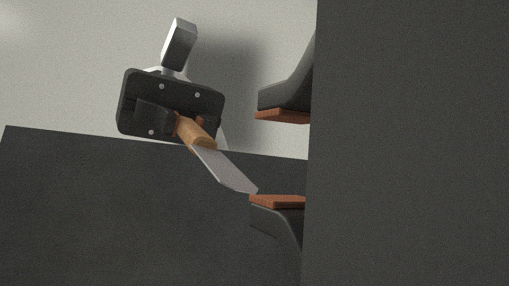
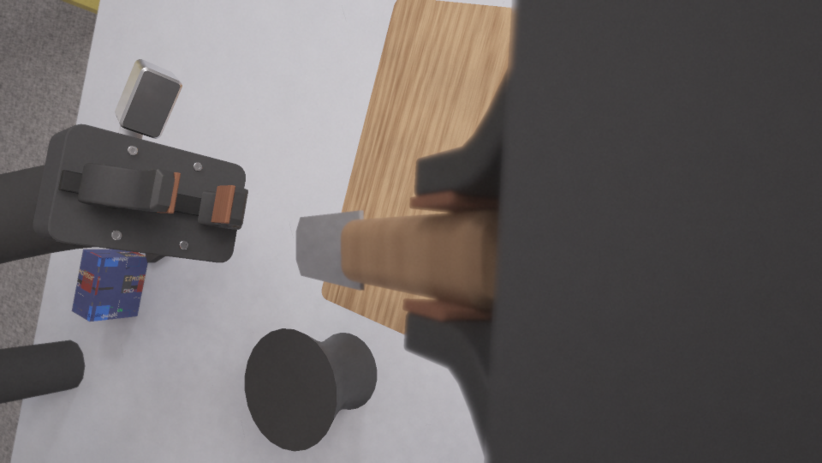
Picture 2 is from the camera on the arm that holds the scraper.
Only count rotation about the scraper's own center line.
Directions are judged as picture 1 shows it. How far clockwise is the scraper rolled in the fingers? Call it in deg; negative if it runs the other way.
5

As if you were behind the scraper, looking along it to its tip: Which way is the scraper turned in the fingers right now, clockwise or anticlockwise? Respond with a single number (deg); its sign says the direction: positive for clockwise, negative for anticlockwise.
-5

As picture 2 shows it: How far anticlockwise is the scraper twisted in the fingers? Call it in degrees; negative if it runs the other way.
5

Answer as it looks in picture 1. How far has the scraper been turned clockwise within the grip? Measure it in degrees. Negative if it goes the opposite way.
5

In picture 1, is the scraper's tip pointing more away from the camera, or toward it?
Toward
